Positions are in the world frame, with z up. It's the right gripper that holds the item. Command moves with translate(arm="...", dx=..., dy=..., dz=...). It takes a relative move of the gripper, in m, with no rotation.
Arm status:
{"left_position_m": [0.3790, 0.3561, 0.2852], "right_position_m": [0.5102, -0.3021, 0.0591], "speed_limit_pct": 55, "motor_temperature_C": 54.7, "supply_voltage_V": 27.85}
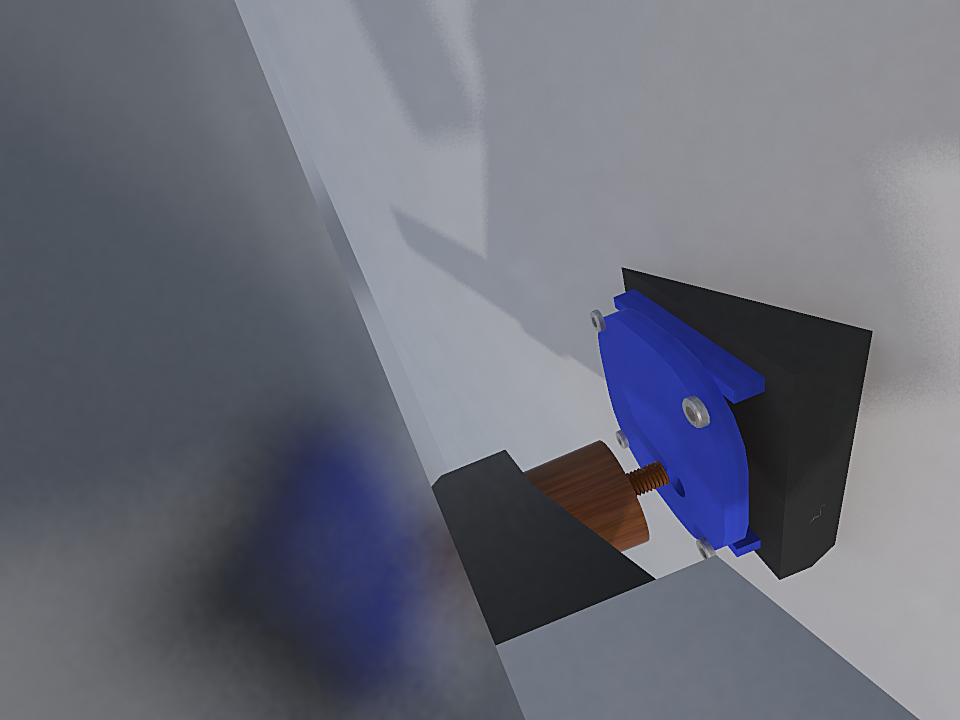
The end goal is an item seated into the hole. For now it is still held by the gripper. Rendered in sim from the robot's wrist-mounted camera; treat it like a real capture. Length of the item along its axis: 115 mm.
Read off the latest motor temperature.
54.7 C
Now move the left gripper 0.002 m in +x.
translate(arm="left", dx=0.0020, dy=0.0000, dz=0.0000)
